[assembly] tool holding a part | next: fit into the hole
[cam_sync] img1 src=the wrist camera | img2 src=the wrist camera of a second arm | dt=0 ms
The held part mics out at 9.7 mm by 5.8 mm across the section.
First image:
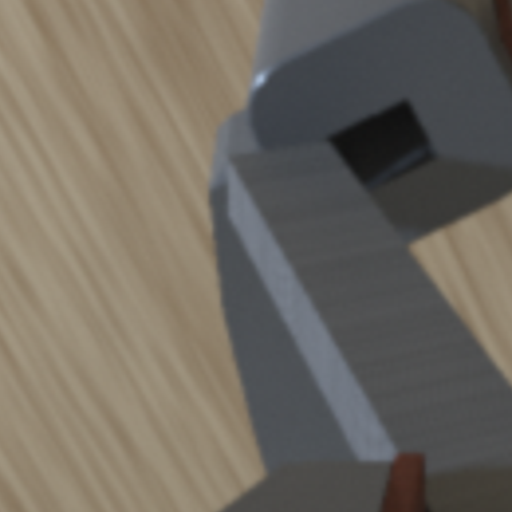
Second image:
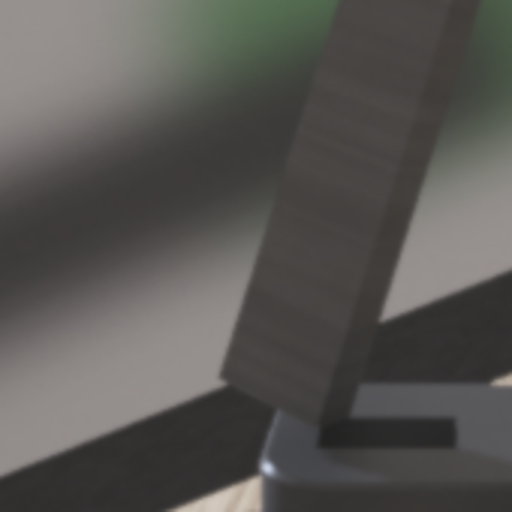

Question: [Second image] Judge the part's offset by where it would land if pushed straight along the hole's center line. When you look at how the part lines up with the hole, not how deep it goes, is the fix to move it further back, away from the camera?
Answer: No
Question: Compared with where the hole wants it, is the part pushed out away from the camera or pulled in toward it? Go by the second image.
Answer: Pushed out
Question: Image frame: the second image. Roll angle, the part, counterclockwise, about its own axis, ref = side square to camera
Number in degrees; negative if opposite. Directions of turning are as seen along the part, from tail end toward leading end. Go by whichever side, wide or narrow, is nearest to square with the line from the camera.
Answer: -26
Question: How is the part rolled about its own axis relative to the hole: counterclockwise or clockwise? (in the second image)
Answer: Clockwise
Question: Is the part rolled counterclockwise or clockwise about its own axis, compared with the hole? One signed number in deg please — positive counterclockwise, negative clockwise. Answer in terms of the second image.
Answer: -25
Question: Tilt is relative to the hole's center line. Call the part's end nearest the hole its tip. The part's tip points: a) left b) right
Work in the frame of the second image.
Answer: a
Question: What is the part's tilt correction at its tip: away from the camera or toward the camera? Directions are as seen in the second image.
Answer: The tip needs 2° toward the camera.
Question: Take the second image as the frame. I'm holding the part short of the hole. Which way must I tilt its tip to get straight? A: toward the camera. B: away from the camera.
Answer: A
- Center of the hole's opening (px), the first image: [372, 152]
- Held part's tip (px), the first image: [278, 177]
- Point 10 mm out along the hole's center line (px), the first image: [371, 204]
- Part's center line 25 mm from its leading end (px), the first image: [345, 281]
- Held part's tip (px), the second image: [284, 397]
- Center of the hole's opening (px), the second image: [388, 432]
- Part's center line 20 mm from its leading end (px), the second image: [358, 164]
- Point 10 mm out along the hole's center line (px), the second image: [388, 305]
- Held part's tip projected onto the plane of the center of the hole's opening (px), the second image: [284, 420]
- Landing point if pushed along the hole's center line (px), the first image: [279, 168]
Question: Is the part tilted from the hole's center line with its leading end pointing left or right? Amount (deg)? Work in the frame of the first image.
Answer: 15 degrees left
